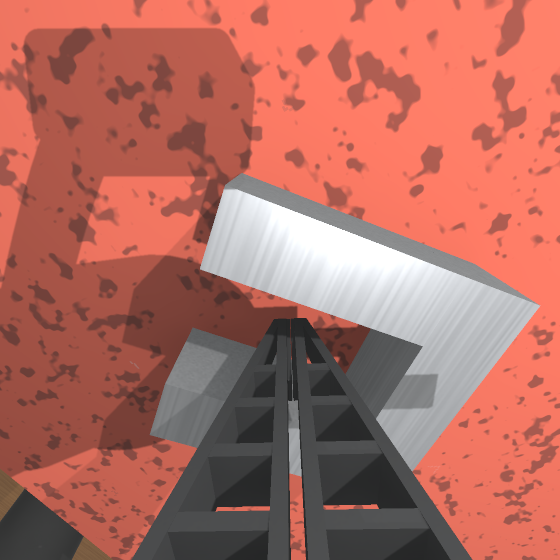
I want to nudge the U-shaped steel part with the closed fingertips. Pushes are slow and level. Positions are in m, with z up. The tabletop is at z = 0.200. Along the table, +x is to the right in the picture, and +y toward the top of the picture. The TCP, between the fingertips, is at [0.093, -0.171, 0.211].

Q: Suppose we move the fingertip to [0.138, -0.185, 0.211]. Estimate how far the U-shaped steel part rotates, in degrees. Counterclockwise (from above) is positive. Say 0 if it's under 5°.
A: 0

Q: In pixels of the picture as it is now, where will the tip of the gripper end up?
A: [413, 359]

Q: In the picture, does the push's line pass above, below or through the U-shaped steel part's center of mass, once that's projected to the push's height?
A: Through it

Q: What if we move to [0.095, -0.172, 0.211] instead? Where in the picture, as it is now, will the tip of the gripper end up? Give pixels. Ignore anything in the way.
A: [297, 330]
